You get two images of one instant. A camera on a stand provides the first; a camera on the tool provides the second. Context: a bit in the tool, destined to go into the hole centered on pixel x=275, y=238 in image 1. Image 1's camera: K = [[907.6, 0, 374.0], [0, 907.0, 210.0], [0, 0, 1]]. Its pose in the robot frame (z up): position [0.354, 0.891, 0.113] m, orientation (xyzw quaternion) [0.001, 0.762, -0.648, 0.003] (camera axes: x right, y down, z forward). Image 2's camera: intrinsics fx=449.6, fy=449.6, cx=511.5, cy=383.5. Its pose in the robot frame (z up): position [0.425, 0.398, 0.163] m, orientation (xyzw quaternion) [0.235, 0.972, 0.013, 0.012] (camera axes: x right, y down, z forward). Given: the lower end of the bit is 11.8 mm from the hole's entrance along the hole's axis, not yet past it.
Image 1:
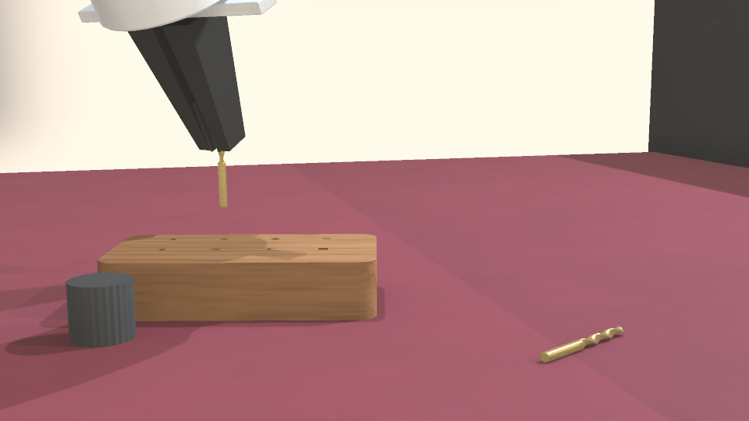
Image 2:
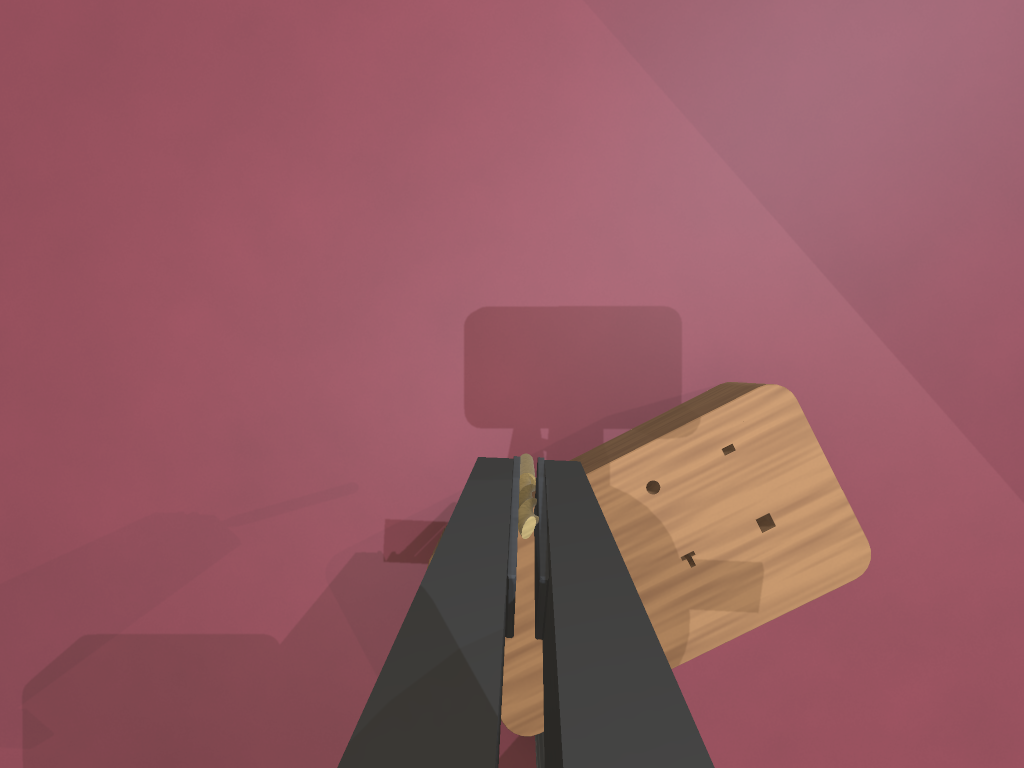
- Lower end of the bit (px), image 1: [223, 207]
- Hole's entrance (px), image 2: [653, 487]

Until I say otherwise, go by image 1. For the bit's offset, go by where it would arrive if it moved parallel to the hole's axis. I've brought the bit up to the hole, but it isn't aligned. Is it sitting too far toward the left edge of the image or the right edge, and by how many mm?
The left edge, 26 mm
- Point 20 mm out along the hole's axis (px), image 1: [274, 199]
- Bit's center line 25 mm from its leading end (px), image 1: [221, 159]

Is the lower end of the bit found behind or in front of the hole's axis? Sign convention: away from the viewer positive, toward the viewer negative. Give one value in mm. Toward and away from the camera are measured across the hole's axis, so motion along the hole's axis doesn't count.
31
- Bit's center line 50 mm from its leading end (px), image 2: [528, 521]
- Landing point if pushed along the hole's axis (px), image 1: [224, 229]
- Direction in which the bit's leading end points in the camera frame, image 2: [0.02, -0.03, 1.00]
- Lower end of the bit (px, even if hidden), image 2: [525, 460]
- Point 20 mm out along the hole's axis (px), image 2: [676, 507]
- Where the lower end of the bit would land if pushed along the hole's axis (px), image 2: [525, 452]
